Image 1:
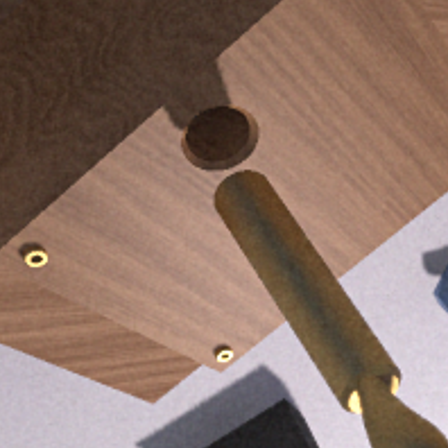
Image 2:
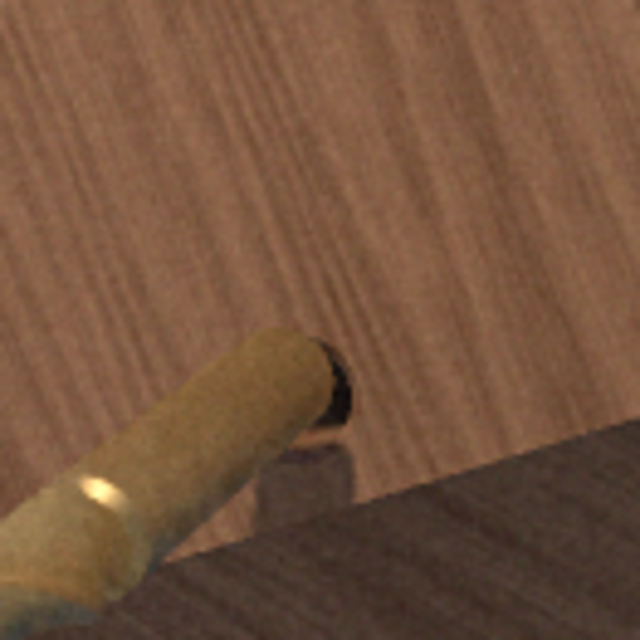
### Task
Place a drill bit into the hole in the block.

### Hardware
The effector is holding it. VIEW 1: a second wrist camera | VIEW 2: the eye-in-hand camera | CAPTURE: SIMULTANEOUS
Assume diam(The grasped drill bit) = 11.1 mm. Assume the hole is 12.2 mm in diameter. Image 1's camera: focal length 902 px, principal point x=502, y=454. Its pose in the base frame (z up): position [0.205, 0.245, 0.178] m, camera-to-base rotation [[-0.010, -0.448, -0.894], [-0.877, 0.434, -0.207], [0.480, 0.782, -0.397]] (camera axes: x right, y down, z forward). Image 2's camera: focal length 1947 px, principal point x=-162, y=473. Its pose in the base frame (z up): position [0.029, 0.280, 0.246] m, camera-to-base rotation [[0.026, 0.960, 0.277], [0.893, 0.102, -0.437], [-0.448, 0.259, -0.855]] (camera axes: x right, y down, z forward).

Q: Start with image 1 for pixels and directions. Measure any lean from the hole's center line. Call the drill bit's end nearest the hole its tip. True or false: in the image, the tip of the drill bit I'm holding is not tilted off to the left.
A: False
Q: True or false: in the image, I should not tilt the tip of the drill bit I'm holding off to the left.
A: True
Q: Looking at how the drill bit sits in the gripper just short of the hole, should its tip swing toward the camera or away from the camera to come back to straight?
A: Its tip should swing 2.4° toward the camera.
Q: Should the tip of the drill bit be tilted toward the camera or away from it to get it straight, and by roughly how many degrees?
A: Toward the camera, 2.4°
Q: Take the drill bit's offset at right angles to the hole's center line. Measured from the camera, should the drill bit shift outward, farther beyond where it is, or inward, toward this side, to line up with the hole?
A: Inward
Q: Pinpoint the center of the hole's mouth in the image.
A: x=220, y=138
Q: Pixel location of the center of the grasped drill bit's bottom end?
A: x=240, y=192
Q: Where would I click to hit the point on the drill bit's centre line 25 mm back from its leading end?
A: x=298, y=279
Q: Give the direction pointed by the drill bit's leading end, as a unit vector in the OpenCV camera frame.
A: [-0.53, -0.73, 0.43]
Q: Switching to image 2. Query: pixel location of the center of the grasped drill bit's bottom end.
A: x=284, y=376
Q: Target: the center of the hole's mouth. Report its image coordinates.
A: x=293, y=399
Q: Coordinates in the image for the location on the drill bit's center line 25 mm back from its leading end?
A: x=200, y=445
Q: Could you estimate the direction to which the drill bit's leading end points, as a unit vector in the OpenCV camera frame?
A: [0.50, -0.30, 0.81]
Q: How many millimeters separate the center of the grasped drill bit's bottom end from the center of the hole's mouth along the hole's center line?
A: 9 mm
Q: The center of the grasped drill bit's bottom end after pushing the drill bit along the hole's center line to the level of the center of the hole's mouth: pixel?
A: x=305, y=357
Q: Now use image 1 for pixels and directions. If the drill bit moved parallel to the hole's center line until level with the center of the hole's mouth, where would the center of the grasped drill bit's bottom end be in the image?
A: x=222, y=160
